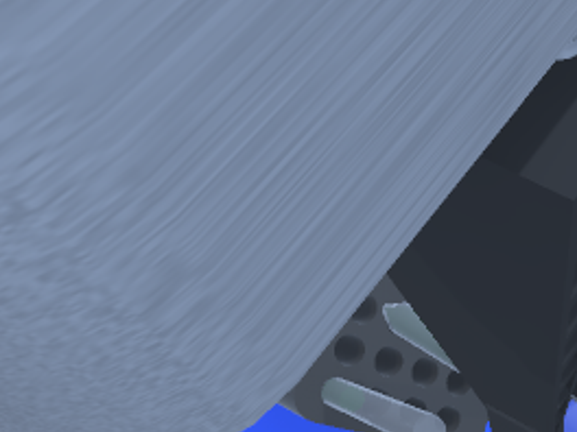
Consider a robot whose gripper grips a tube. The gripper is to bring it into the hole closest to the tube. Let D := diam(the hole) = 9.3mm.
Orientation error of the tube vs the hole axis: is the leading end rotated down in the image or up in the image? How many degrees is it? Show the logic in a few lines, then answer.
Leading end at (385,308)
50 mm back along its center line: (507,380)
If it were straight, that would be at (486,326)
The difference has a component of 49.9 px down in the image
At about 4.53 px/mm, that's 49.9 / 4.53 = 11.0 mm
Its tail end leans asin(11.0 / 50) = 13° that way, so its leading end points up in the image
=> 13° up
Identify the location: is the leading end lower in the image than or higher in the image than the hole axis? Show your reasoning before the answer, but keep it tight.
Leading end at (385,308), hole at (362,307)
Gap along the axis ≈ 18.5 mm
Pushed straight in, it lands at (357,303)
Its miss has a component of 3.4 px up in the image
Scale that way ≈ 3.5 px/mm
Offset = 3.4 / 3.5 = 1.0 mm
=> Higher
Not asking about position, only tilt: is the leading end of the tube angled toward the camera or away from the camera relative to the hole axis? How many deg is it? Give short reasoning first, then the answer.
Leading end at (385,308)
50 mm back along its center line: (507,380)
If it were straight, that would be at (486,326)
The difference has a component of 36.5 px away from the camera
At about 3.76 px/mm, that's 36.5 / 3.76 = 9.7 mm
Its tail end leans asin(9.7 / 50) = 11° that way, so its leading end points toward the camera
=> 11° toward
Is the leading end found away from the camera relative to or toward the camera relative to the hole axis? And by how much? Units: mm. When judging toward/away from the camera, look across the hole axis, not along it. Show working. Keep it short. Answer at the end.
Leading end at (385,308), hole at (362,307)
Gap along the axis ≈ 18.5 mm
Pushed straight in, it lands at (357,303)
Its miss has a component of 5.6 px toward the camera
Scale that way ≈ 3.32 px/mm
Offset = 5.6 / 3.32 = 1.7 mm
=> 1.7 mm toward
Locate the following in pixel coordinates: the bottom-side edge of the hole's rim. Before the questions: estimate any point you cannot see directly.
(359,323)
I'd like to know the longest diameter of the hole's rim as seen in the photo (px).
32
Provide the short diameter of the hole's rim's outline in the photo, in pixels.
30
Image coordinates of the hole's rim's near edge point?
(347,305)
